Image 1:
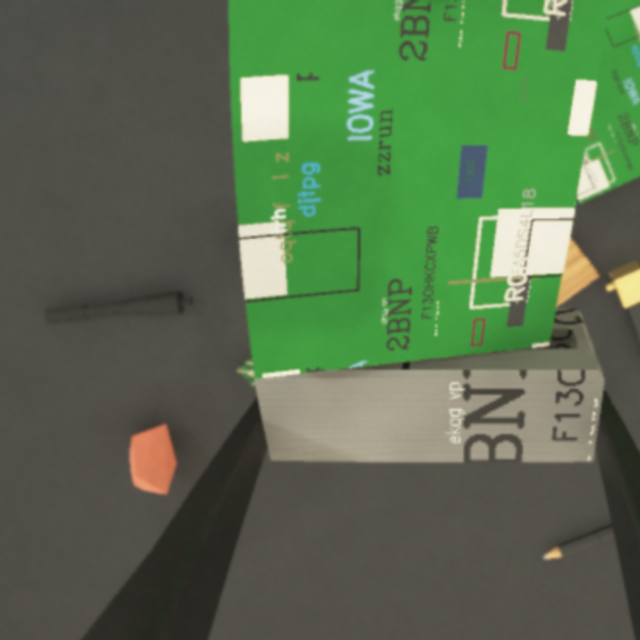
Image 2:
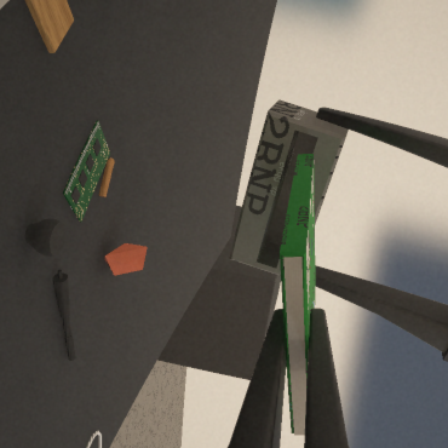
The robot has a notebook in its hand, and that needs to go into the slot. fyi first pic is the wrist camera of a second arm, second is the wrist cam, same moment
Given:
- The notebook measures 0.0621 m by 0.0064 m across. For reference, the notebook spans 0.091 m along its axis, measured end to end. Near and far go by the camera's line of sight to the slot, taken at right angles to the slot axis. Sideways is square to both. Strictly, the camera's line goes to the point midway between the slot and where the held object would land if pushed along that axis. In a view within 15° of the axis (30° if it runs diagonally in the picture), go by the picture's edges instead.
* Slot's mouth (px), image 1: [430, 338]
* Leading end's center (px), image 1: [405, 354]
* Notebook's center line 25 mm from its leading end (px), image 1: [410, 244]
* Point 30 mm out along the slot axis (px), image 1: [427, 208]
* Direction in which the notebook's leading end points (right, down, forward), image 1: [-0.09, 0.78, 0.62]
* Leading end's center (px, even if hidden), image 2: [307, 223]
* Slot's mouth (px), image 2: [284, 203]
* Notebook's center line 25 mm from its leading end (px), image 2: [305, 249]
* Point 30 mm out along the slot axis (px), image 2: [269, 235]
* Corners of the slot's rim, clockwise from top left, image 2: [294, 130], [318, 137], [276, 268], [256, 261]
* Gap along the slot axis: 2 mm
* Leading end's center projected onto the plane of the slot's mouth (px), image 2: [308, 221]
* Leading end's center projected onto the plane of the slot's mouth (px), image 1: [405, 364]
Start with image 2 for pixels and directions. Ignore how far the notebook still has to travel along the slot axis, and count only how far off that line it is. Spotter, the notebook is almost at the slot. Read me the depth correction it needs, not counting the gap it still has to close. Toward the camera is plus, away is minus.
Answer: +4 mm
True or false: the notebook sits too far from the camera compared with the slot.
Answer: True
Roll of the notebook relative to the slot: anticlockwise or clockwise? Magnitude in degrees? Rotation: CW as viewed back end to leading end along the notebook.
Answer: 18° anticlockwise
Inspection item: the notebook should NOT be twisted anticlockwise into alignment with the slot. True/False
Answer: True
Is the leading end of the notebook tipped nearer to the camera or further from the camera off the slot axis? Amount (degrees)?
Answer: 6° further
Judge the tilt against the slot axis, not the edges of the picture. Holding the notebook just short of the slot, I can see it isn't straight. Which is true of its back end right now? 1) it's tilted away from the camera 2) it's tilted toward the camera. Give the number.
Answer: 2
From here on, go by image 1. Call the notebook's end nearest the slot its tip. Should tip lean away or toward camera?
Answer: toward
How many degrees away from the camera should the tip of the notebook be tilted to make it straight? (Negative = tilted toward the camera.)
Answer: -6°
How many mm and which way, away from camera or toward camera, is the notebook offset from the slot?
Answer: 11 mm toward the camera.
